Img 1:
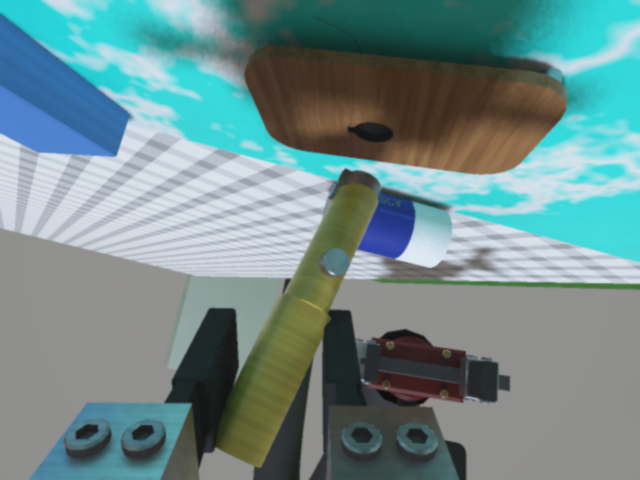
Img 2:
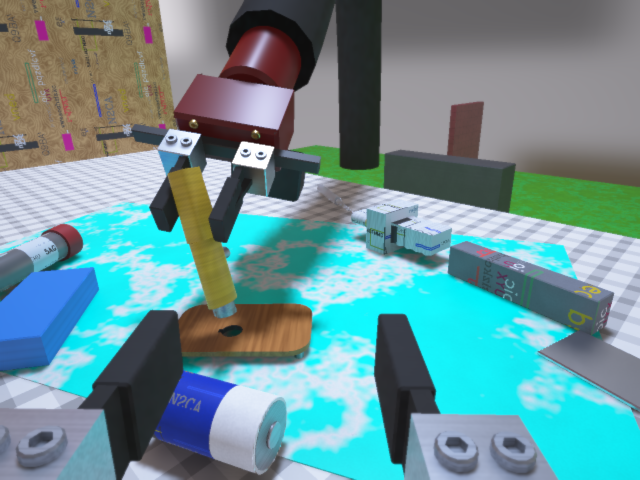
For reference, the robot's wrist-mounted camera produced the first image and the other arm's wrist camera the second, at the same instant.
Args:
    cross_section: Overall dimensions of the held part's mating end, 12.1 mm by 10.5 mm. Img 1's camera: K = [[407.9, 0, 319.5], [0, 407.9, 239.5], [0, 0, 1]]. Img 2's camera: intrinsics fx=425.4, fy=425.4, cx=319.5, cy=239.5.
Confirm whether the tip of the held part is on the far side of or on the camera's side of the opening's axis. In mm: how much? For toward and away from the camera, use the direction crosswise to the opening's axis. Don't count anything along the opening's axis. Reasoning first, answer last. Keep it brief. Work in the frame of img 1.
Img 1: tip at [364, 181], opening at [373, 132]
Img 2: tip at [226, 314], opening at [232, 330]
Let g be the gap along the axis, d the offset away from img 1's camera, and s the offset to the right in img 1
s ≈ -0.1 mm
In img 1 it looks 13.5 mm out along the axis: 0.88 g + 0.47 d = 13.5
In img 2 it looks 8.5 mm out along the axis: 0.85 g - 0.51 d - 0.17 s = 8.5
Solving: g = 12.8 mm, d = 4.7 mm
=> 4.7 mm to the far side
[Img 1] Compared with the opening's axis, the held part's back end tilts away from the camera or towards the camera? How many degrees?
11° towards
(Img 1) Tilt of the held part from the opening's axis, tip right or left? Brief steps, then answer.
Tip at [364, 181]
50 mm back along its center line: [284, 346]
If it were straight, that would be at [332, 363]
The difference has a component of 48.0 px left
At about 4.07 px/mm, that's 48.0 / 4.07 = 11.8 mm
Its back end leans asin(11.8 / 50) = 14° that way, so its tip points right
=> right
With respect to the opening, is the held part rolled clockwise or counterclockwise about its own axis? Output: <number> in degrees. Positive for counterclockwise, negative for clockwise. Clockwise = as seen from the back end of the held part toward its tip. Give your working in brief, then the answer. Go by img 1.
Across its tip, its midline runs from [346, 171] to [381, 192]
Matched to the opening, that would run from [345, 174] to [383, 188]
So it's rolled about 21° clockwise
=> -21
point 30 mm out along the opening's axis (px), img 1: [355, 236]
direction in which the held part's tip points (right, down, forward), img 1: [0.42, -0.83, 0.37]
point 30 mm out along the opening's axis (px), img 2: [226, 279]
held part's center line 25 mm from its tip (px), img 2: [212, 267]
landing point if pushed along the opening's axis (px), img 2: [229, 335]
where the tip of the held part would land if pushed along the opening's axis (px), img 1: [371, 140]
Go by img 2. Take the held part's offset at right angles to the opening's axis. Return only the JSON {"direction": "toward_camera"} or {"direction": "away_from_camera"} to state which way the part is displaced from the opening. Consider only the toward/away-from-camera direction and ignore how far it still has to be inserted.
{"direction": "toward_camera"}
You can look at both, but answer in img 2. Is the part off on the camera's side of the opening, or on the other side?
the camera's side
